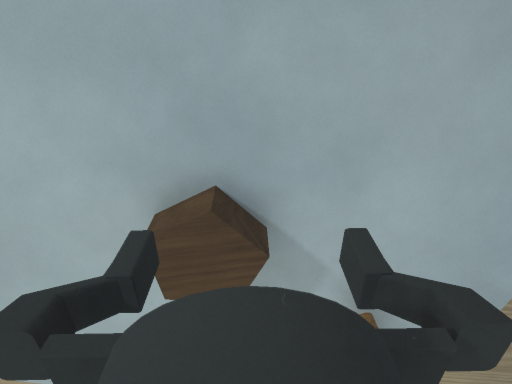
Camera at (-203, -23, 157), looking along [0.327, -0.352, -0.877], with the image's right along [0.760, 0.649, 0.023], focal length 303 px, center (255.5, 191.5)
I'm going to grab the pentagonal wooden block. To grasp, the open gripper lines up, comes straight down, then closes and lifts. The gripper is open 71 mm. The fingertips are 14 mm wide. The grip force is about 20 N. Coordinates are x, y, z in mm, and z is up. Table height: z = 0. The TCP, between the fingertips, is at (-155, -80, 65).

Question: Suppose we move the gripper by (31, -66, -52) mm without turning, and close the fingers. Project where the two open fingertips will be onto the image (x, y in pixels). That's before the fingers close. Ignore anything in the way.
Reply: (165, 282) and (275, 281)

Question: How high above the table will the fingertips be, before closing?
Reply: 13 mm

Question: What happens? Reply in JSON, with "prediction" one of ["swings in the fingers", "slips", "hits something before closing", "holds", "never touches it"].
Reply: {"prediction": "holds"}

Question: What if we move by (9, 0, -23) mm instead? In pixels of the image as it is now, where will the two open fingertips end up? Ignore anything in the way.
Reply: (186, 224) and (340, 222)

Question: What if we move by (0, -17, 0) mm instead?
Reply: (134, 273) and (309, 271)

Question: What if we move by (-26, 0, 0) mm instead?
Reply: (94, 211) and (293, 209)

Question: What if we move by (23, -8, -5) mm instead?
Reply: (196, 278) and (359, 276)

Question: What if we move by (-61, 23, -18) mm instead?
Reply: (50, 82) and (259, 82)

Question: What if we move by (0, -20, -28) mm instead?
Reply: (150, 235) and (295, 234)

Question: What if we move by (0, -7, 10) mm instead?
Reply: (139, 277) and (335, 275)
